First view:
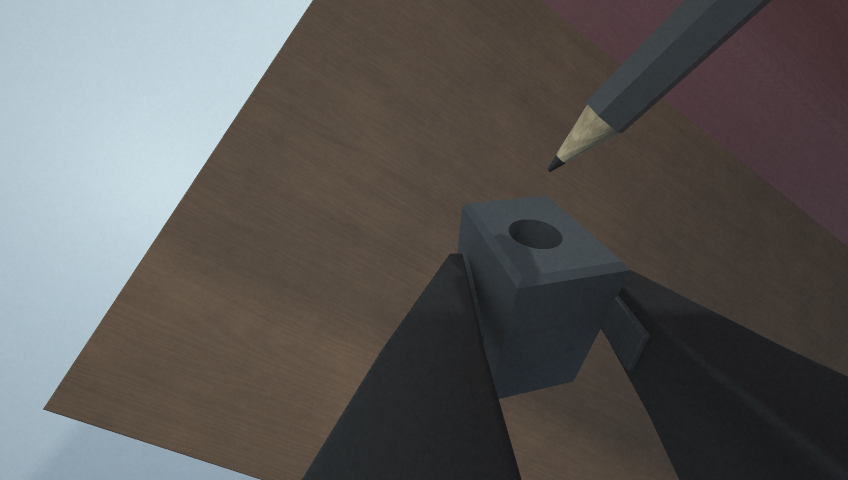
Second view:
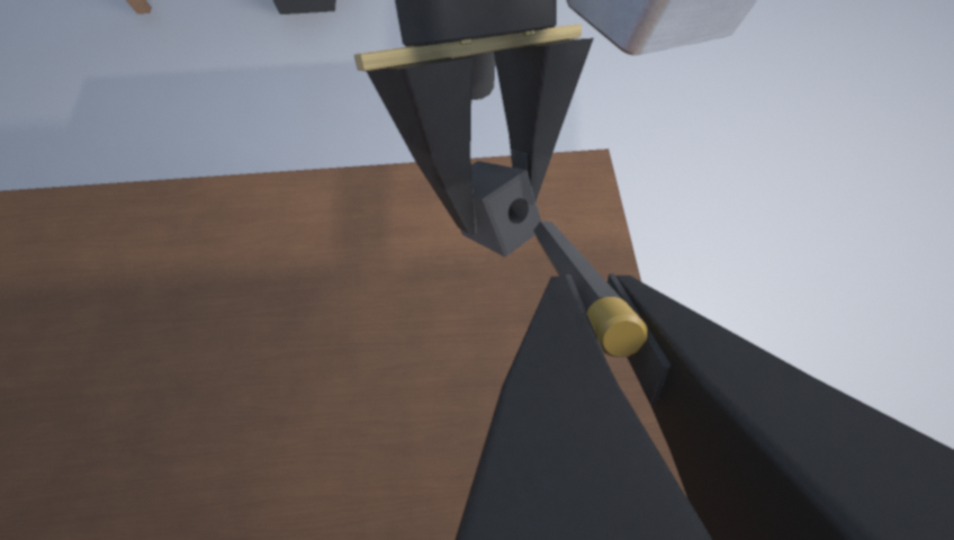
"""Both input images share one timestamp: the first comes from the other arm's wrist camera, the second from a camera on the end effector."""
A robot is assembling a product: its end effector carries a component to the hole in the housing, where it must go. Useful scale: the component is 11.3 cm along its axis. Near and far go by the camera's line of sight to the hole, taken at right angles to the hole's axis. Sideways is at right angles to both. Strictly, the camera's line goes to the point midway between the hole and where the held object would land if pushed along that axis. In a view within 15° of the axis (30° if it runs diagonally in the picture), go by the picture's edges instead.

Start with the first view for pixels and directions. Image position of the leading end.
[548, 170]

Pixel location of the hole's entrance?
[535, 233]

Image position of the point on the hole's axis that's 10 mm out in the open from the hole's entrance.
[543, 200]

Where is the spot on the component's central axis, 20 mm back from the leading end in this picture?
[621, 101]

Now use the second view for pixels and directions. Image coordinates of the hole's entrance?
[518, 211]

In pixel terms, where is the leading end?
[539, 223]

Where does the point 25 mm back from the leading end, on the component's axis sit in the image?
[548, 236]

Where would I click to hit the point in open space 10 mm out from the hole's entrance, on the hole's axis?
[530, 215]

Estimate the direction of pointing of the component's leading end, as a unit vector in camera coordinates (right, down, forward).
[-0.01, -0.34, 0.94]

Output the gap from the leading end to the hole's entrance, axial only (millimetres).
17

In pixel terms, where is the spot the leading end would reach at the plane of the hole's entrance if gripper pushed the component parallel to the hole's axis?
[518, 216]

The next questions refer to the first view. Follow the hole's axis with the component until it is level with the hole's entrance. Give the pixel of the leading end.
[533, 227]

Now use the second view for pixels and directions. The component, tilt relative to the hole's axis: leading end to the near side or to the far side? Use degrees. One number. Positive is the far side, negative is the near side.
31

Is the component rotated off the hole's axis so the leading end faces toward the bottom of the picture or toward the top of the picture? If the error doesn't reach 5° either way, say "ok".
up

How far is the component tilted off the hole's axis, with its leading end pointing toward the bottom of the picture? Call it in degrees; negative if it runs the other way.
-8

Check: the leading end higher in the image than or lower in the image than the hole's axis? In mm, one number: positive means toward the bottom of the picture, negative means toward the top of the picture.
2

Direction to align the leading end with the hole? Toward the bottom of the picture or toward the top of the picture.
up

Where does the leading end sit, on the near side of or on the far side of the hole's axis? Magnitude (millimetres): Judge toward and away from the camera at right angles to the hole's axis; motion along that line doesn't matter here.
1 mm to the far side

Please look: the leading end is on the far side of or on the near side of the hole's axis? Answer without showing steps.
far side

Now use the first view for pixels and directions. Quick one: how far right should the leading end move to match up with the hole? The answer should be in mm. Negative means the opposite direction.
1
